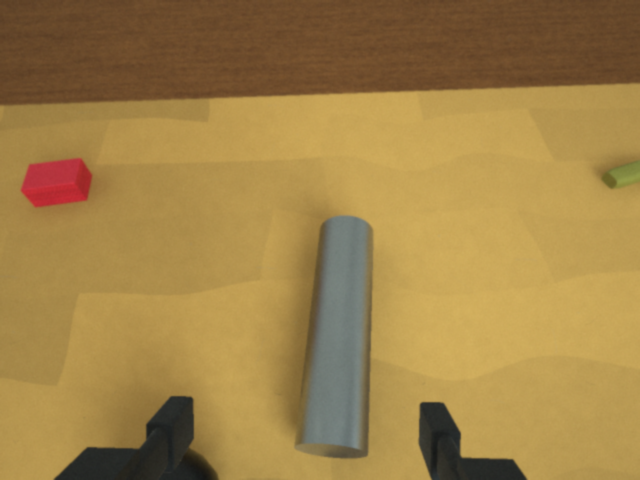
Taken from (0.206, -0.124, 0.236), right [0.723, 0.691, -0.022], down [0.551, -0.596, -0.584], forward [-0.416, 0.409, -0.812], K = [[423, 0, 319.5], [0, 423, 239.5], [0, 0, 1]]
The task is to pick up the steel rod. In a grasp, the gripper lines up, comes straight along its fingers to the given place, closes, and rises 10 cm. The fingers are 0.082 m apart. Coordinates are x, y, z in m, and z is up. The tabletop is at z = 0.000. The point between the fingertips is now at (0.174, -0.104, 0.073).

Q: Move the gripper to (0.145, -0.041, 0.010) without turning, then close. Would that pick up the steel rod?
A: Yes.

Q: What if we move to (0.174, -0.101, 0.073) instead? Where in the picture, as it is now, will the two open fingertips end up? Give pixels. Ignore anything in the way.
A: (202, 410) and (424, 416)

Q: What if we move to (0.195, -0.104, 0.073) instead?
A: (230, 462) and (469, 469)

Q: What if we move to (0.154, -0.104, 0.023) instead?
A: (196, 413) and (367, 417)

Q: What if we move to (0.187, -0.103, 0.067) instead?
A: (222, 442) and (447, 448)

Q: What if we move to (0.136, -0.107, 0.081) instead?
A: (123, 347) and (335, 351)

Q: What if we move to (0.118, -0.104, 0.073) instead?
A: (114, 321) and (307, 324)
